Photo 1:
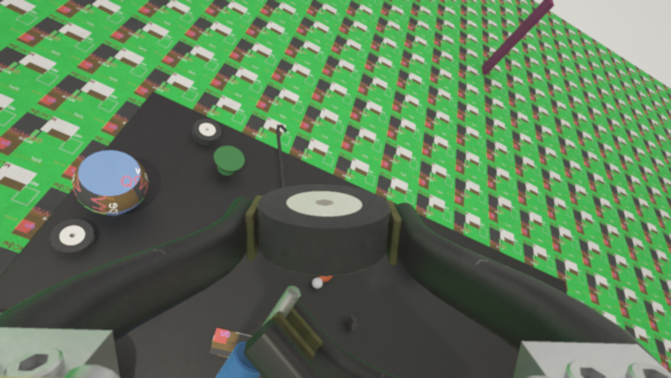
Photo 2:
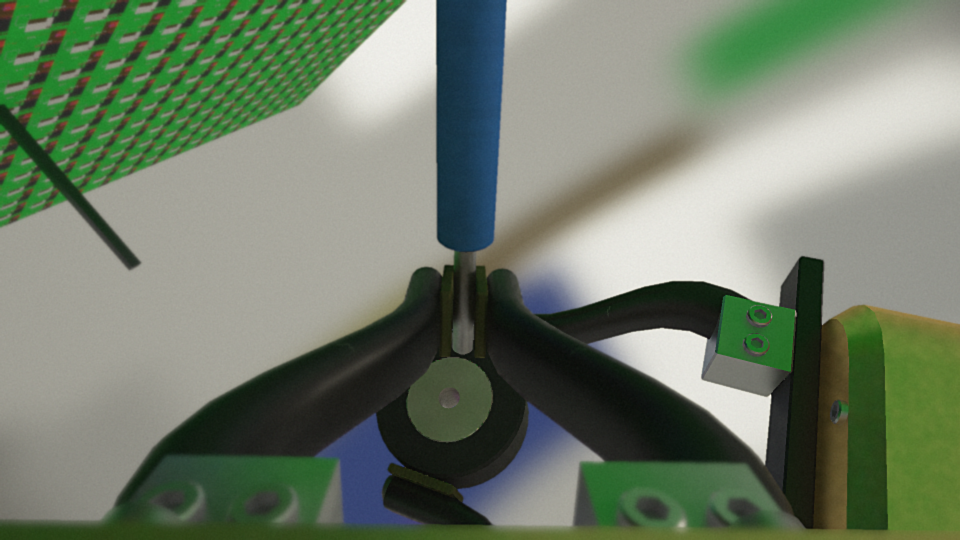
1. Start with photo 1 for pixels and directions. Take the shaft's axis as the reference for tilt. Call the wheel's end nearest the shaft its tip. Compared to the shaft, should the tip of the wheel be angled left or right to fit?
Left.
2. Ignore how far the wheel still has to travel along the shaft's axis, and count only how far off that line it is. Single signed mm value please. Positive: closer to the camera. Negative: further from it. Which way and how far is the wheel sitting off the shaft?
-3.3
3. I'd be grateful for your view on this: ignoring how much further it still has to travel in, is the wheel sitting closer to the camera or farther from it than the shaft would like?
farther
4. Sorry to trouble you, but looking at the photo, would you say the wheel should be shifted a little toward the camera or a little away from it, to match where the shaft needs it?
toward
